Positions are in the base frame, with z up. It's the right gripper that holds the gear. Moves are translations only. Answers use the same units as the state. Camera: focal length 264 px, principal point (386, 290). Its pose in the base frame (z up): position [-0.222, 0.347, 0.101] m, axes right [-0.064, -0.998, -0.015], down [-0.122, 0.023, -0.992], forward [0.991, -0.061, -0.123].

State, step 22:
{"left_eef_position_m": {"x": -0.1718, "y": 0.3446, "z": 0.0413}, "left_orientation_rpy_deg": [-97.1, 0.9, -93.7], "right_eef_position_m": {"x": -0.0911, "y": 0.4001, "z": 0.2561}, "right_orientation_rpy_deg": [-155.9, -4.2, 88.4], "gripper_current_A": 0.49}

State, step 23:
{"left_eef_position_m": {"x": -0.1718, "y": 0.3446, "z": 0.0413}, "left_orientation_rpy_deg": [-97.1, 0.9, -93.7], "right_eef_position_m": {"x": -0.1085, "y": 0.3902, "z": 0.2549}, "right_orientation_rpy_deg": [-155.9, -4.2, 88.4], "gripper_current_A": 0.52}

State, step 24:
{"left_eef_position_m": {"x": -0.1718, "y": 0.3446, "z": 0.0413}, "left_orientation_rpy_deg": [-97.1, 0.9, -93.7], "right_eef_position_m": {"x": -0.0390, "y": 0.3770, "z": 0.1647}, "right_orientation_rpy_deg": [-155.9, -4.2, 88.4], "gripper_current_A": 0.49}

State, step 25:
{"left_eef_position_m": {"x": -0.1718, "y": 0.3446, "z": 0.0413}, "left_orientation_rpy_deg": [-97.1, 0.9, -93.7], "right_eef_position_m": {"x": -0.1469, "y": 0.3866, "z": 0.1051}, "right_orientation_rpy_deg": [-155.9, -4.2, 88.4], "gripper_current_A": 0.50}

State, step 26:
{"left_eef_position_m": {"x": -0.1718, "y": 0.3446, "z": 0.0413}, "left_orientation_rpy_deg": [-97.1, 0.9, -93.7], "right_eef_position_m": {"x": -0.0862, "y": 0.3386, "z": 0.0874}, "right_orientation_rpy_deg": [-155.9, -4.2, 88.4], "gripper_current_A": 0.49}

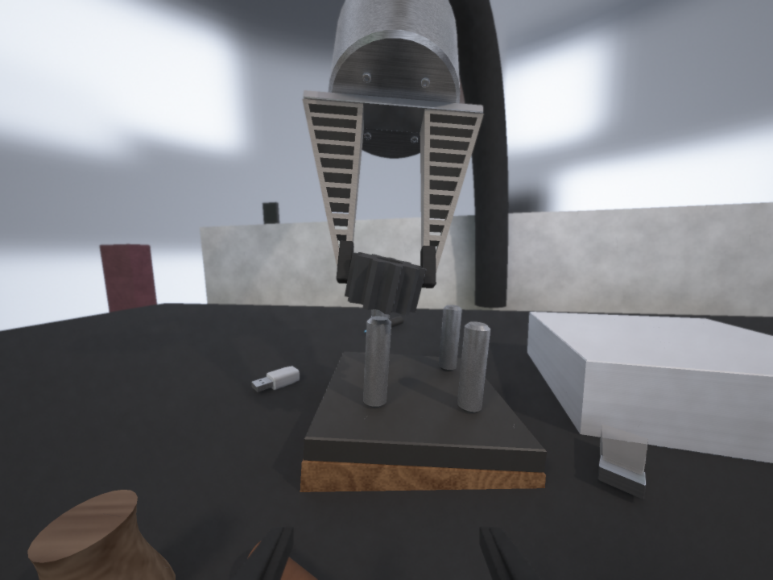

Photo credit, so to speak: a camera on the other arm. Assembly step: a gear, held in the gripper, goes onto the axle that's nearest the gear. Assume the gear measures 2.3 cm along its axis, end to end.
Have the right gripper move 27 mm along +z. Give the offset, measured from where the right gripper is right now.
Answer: {"x": 0.0000, "y": 0.0000, "z": 0.0270}
